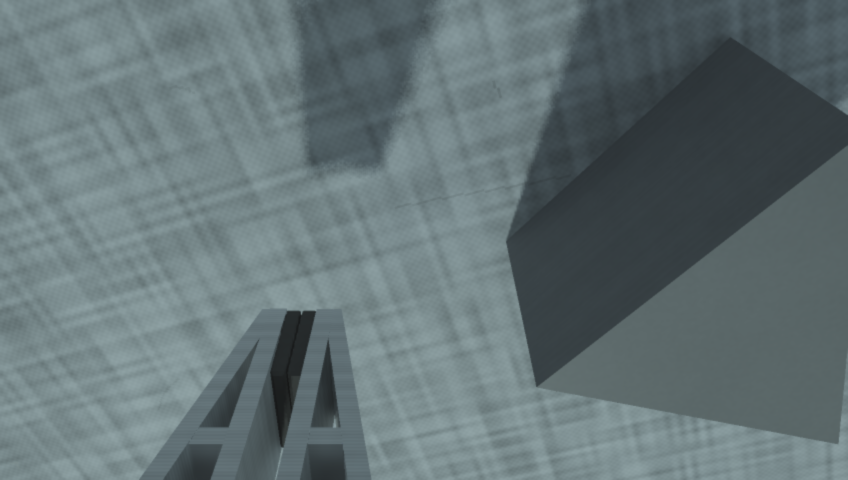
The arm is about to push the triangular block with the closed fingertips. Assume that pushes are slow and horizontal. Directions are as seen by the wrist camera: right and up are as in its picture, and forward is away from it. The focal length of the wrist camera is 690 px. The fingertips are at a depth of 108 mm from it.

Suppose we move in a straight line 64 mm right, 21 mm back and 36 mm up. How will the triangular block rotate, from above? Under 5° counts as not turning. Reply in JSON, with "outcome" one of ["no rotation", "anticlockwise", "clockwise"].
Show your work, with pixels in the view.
The push goes from [305, 346] to [785, 82].
In the view, it goes mostly right.
The center of mass is at [690, 256]. Projected to the push's height, it's at [696, 266].
The push's line passes above the center of mass.
Pushing right, above the center of mass, turns it clockwise.
Answer: {"outcome": "clockwise"}
